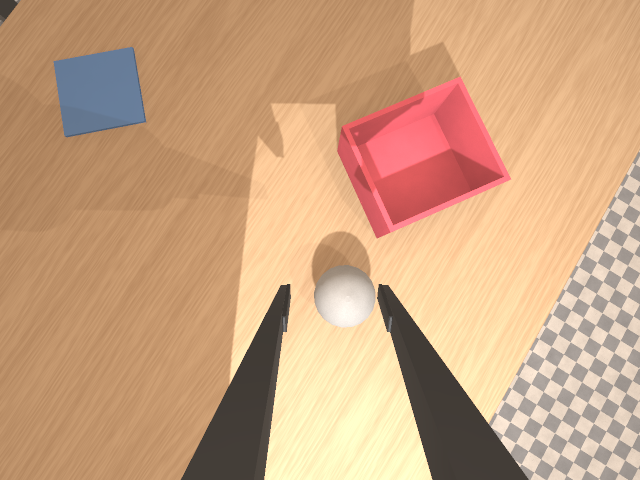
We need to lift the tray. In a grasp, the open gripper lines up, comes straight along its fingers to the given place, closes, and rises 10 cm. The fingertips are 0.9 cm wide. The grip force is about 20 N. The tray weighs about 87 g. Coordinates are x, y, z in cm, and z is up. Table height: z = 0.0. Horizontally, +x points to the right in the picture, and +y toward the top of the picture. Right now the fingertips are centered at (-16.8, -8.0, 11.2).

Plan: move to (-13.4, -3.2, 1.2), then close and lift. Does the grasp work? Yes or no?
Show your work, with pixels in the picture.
Open fingertips: (339, 224) and (392, 225)
Their height above the table: 1.2 cm
Way in: a finger hits the tray at (398, 228).
Answer: No

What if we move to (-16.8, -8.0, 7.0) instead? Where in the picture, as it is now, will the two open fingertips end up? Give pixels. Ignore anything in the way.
(295, 285) and (364, 286)

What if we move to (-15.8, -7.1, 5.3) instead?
(310, 271) and (374, 271)

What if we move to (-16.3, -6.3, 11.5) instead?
(299, 257) and (386, 258)

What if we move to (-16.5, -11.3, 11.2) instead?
(295, 354) and (383, 354)

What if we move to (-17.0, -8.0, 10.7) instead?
(287, 290) and (371, 290)

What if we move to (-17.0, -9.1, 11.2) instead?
(285, 311) and (373, 311)

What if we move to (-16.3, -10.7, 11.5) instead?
(298, 344) and (388, 344)

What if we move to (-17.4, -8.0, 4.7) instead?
(288, 284) and (351, 284)
